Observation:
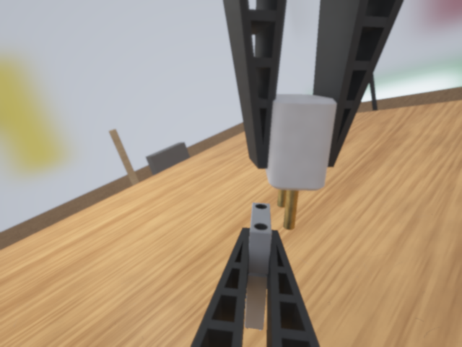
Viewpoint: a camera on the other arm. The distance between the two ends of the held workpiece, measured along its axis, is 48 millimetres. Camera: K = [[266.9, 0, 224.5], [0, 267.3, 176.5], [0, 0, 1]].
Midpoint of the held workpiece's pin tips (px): (285,216)
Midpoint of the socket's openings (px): (261,215)
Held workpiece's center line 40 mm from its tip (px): (294,118)
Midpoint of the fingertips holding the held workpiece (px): (289,162)
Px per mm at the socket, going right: 2.3
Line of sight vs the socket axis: 63 degrees
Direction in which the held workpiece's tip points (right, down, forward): [-0.01, 0.94, 0.34]
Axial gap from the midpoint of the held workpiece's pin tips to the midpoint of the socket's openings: 3.1 mm
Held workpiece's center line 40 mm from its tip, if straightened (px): (295,118)
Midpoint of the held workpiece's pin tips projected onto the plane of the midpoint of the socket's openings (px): (284,222)
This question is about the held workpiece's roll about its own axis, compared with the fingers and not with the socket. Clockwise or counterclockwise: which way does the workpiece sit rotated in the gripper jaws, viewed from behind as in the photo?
Clockwise
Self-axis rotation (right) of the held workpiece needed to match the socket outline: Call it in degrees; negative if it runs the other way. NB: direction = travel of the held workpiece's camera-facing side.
-4
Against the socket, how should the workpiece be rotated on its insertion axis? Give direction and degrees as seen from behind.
Clockwise 4°
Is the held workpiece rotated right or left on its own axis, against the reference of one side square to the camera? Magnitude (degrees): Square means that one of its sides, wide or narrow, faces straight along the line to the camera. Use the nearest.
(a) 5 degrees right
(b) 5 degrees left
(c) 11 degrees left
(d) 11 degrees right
d
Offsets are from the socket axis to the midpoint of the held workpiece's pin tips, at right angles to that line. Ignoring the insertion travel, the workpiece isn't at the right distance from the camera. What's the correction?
Move it farther from the camera.
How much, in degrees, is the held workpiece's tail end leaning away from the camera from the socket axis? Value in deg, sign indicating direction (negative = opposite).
0
